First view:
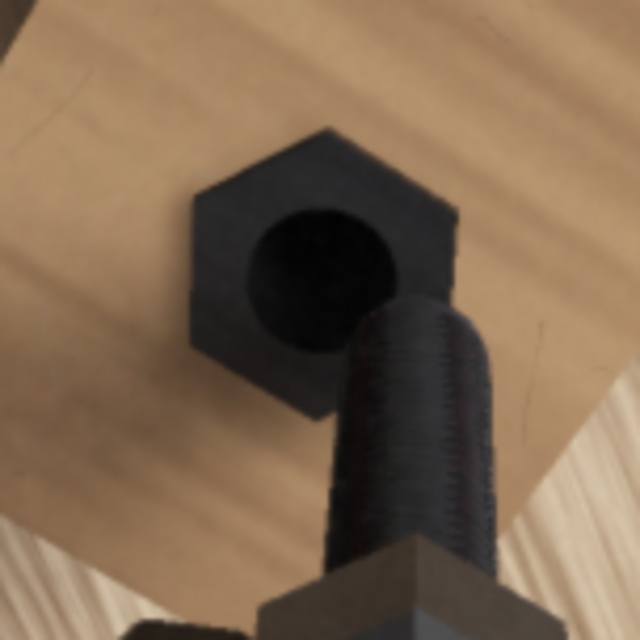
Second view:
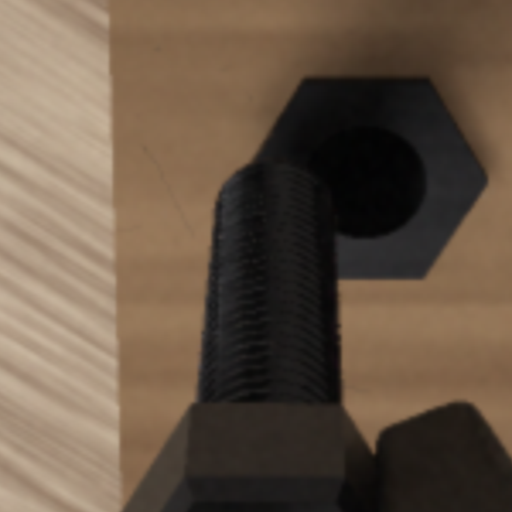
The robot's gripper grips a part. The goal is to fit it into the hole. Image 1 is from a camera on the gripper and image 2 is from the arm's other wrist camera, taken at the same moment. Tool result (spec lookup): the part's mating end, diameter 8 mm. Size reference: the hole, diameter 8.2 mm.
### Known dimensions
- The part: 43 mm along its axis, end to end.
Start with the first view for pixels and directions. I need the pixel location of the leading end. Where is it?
(416, 364)

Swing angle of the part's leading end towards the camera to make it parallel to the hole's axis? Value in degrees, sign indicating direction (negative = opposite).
-1

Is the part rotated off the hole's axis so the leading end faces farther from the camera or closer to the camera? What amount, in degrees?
1 deg closer

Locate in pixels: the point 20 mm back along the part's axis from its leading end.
(411, 527)

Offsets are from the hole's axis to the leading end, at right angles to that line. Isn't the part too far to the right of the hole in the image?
Yes

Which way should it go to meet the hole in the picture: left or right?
Left

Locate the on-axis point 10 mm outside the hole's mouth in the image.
(312, 347)

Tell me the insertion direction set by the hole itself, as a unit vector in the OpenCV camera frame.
[0.04, -0.47, 0.88]

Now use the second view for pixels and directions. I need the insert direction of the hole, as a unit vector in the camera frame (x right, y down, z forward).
[0.00, -0.34, 0.94]

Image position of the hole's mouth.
(365, 183)

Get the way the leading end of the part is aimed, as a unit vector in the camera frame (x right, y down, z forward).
[0.01, -0.32, 0.95]

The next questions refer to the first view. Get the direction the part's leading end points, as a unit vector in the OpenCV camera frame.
[0.04, -0.49, 0.87]

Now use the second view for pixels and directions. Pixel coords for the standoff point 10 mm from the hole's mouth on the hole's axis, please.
(372, 250)

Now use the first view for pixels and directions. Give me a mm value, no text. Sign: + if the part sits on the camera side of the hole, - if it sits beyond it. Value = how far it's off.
-2.7

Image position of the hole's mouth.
(321, 281)

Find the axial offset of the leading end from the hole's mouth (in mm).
4.2

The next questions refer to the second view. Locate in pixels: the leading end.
(274, 212)

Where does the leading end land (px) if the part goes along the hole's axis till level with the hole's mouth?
(274, 185)

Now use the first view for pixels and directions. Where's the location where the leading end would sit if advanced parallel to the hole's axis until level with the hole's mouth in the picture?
(417, 337)
